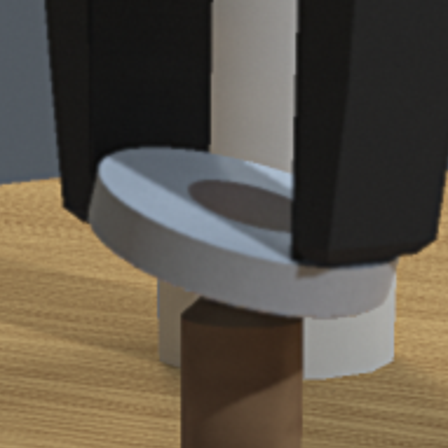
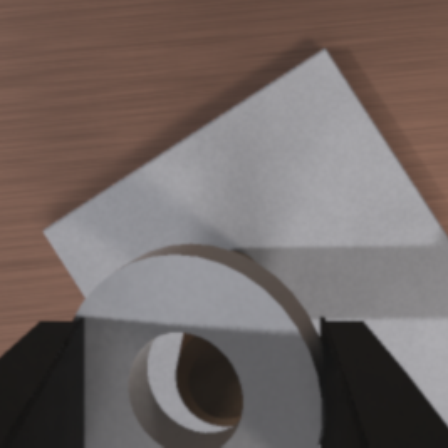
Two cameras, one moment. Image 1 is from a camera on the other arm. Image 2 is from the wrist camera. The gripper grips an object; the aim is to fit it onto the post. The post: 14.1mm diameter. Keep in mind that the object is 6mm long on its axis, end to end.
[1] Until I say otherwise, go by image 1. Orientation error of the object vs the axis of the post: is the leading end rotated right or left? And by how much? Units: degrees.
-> left, 13.2 degrees
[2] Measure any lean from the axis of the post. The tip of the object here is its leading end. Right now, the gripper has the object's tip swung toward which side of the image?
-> Left
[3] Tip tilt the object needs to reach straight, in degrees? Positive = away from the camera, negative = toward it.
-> -11.1°
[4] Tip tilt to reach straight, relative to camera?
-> 11.1° toward the camera.
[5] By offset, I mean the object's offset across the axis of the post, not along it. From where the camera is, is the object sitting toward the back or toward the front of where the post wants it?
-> front
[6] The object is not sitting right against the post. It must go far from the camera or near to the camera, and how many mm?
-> Far from the camera, by 4.6 mm.
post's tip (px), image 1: (242, 299)
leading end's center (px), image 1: (242, 253)
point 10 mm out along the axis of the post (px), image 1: (243, 213)
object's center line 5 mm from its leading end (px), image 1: (253, 212)
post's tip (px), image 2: (225, 381)
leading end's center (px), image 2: (200, 374)
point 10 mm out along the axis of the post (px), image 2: (224, 414)
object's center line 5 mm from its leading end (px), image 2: (186, 390)
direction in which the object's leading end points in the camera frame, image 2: [0.29, 0.00, 0.96]
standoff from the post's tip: 6.1 mm
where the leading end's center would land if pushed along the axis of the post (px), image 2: (202, 356)
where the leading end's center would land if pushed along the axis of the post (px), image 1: (241, 306)
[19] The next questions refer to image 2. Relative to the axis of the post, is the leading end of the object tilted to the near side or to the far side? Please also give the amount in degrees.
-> near side, 2.9 degrees
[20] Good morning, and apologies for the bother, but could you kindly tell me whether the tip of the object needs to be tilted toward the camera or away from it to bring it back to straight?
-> Away
